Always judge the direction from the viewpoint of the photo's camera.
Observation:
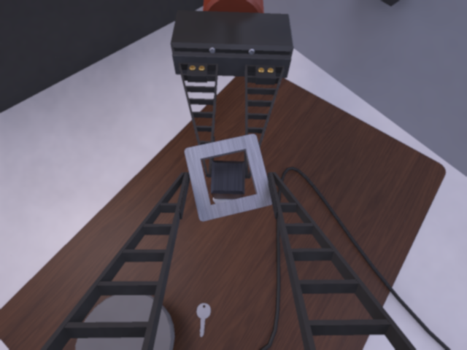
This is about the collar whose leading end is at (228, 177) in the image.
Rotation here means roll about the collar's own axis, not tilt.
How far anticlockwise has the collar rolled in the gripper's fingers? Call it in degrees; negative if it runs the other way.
13.2
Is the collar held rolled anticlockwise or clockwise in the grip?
Anticlockwise
